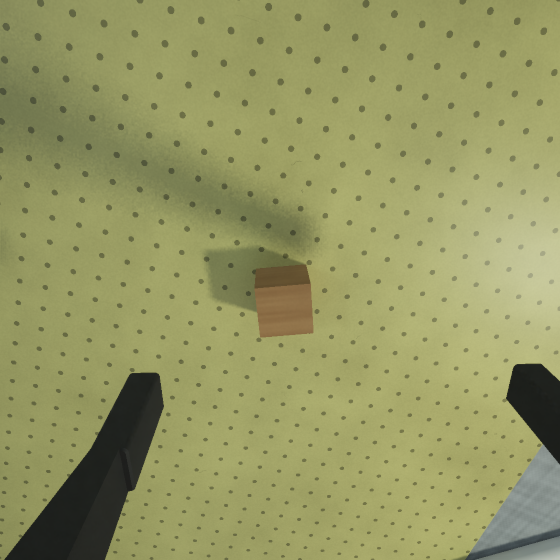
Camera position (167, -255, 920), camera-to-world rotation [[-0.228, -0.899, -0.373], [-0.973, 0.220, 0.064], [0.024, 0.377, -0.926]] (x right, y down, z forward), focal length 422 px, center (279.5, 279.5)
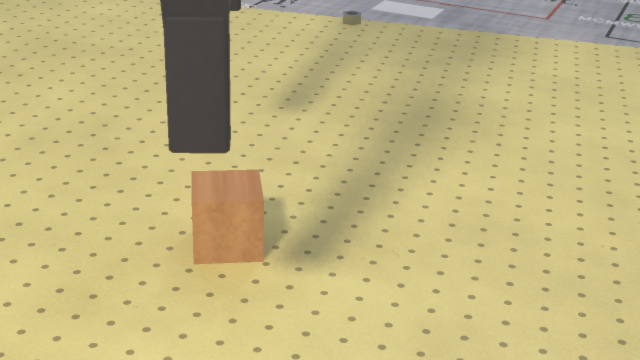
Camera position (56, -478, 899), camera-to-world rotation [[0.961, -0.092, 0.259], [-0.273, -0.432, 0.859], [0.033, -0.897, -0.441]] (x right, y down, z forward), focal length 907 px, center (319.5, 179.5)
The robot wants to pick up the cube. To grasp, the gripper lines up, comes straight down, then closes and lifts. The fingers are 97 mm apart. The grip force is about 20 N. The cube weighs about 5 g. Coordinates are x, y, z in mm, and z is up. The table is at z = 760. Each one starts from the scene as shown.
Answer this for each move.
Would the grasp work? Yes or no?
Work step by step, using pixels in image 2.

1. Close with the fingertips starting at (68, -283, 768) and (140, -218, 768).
Open fingertips: (135, 308) and (336, 173)
Their height above the table: 8 mm
Way in: clear.
The fingers overlap it by 12 mm from their tips.
They meet a corner or a slope.
That's too steep for friction to hold.
Answer: No

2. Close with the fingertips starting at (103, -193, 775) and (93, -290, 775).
Open fingertips: (211, 133) and (238, 286)
Their height above the table: 15 mm
Way in: clear.
The fingers overlap it by 5 mm from their tips.
Width at the pads: 20 mm
Once gripped, the pads press on it head-on.
Weight: about 5 g
Center of mass: (227, 215), 1 mm horizontally from the middle of where it's gripped
The pads can hold that.
Answer: Yes

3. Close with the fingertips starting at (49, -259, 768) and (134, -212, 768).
Open fingertips: (57, 266) and (314, 166)
Their height above the table: 8 mm
Way in: clear.
The fingers overlap it by 12 mm from their tips.
They meet a corner or a slope.
That's too steep for friction to hold.
Answer: No

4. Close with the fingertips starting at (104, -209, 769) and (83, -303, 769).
Open fingertips: (222, 167) and (207, 343)
Their height above the table: 9 mm
Way in: clear.
The fingers overlap it by 11 mm from their tips.
Width at the pads: 19 mm
Once gripped, the pads press on it head-on.
Weight: about 5 g
Center of mass: (227, 215), 3 mm horizontally from the middle of where it's gripped
The pads can hold that.
Answer: Yes

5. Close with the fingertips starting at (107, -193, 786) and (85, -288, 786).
Open fingertips: (221, 103) and (206, 248)
Their height above the table: 26 mm
Way in: clear.
Between the pads: nothing. They close 6 mm short of it.
Answer: No

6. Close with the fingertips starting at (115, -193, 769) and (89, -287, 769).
Open fingertips: (247, 146) and (222, 302)
Their height above the table: 9 mm
Way in: clear.
The fingers overlap it by 11 mm from their tips.
Width at the pads: 21 mm
Once gripped, the pads press on it about 5° from head-on.
Weight: about 5 g
Center of mass: (227, 215), 3 mm horizontally from the middle of where it's gripped
The pads can hold that.
Answer: Yes

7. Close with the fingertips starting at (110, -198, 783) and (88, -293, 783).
Open fingertips: (233, 116) and (222, 268)
Their height above the table: 23 mm
Way in: clear.
Between the pads: nothing. They close 3 mm short of it.
Answer: No
